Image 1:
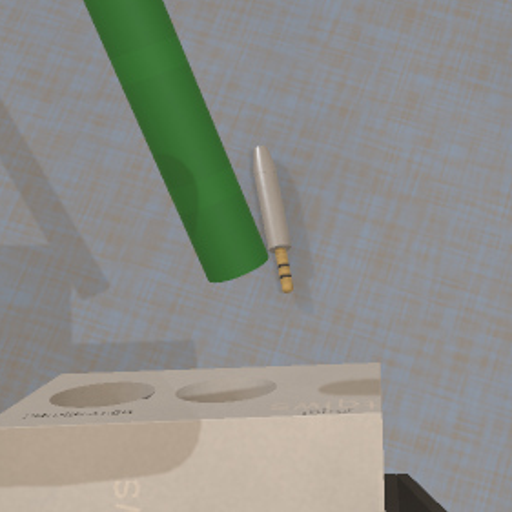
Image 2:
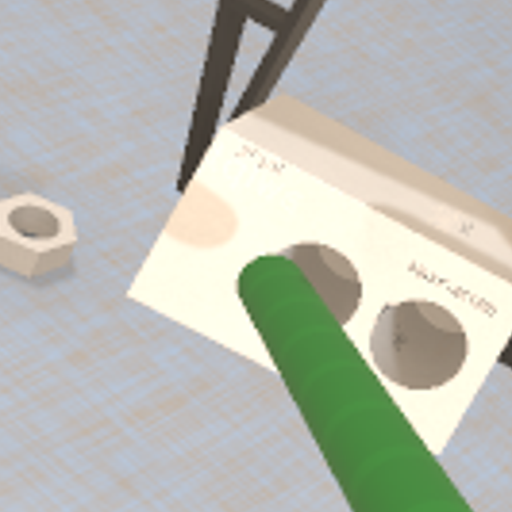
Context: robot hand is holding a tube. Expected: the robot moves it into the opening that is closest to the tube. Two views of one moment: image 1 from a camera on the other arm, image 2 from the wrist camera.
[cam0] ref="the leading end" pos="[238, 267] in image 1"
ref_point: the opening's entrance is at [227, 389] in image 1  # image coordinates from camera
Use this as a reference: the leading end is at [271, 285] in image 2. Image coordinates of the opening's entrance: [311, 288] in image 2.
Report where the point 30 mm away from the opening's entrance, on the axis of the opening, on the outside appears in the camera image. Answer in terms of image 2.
[248, 349]
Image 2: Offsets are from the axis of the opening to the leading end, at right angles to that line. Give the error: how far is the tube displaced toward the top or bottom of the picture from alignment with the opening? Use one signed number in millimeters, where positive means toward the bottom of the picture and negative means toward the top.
-4.8 mm
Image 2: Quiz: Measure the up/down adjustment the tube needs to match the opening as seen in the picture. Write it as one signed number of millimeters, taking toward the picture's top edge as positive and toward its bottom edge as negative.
-4.8 mm
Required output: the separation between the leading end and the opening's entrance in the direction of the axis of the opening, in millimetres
16.9
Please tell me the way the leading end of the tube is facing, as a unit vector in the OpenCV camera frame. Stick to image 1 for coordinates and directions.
[0.31, 0.89, 0.34]
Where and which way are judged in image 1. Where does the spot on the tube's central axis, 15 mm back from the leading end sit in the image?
[191, 158]
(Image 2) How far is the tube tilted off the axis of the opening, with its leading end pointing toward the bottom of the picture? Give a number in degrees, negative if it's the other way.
1.1
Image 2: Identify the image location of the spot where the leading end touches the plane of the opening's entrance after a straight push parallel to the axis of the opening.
[305, 255]
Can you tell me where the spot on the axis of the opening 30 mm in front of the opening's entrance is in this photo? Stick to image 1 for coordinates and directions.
[215, 165]
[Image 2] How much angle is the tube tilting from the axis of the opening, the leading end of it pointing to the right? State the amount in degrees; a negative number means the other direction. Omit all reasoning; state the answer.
-21.7
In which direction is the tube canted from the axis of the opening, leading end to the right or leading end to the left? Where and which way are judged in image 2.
left
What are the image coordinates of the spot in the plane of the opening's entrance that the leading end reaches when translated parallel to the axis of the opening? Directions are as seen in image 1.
[244, 396]
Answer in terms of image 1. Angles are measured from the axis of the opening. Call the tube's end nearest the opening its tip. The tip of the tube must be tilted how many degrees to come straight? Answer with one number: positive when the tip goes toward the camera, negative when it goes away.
+9.9°
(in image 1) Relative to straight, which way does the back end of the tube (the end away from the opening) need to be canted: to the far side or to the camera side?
Far side
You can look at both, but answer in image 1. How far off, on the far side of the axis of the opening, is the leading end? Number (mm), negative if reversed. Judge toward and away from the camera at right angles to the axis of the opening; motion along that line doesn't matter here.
-4.3
